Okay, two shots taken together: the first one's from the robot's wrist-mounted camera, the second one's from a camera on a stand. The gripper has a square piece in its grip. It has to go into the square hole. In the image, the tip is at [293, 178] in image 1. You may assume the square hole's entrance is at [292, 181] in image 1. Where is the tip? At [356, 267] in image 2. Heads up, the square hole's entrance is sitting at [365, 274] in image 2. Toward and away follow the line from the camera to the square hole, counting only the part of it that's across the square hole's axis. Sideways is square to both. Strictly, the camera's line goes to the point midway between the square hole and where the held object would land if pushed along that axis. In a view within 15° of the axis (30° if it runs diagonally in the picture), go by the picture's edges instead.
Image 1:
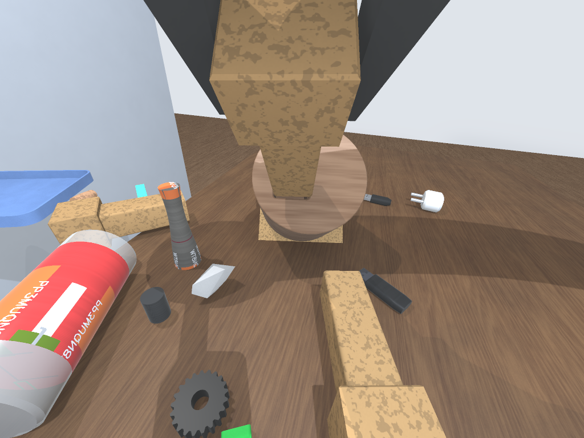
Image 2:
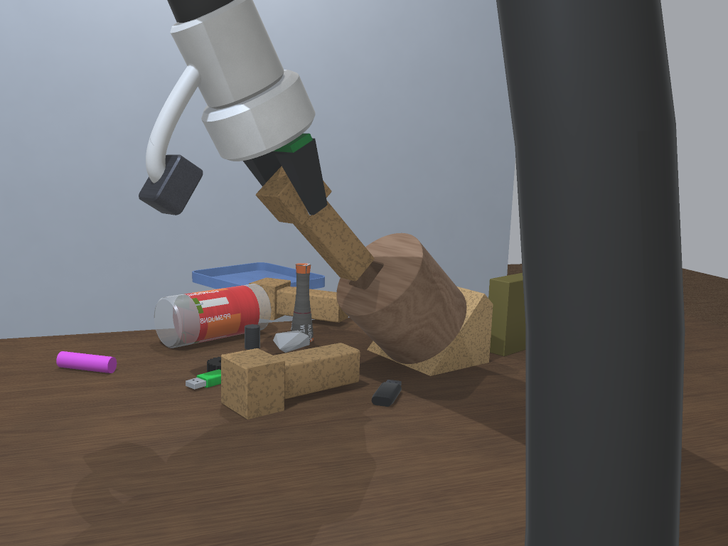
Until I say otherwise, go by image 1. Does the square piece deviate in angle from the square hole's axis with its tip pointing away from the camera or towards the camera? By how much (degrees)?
3° towards
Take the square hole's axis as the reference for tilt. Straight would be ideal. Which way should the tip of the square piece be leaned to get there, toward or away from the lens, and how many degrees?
Away from the lens, 3°
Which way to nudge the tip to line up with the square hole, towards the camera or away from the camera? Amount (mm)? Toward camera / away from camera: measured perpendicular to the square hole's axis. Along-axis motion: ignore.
2.1 mm away
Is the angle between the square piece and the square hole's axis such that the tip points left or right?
right
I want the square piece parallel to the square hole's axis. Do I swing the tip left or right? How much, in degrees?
4° left
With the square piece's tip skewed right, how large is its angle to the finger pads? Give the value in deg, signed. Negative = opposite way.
4
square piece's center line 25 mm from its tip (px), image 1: [292, 162]
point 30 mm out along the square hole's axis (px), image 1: [294, 166]
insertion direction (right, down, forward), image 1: [-0.03, 0.17, 0.98]
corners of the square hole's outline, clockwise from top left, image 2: [364, 259], [383, 264], [366, 289], [347, 283]
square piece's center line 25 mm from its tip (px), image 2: [340, 248]
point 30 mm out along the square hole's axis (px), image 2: [346, 253]
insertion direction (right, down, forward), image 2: [0.56, 0.60, 0.57]
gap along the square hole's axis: 12.3 mm
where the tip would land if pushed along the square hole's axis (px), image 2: [364, 275]
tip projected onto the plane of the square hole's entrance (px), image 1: [292, 183]
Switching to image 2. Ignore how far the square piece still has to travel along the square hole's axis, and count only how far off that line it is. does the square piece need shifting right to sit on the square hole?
yes
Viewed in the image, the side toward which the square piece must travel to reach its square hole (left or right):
Right
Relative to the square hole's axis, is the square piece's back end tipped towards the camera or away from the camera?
away
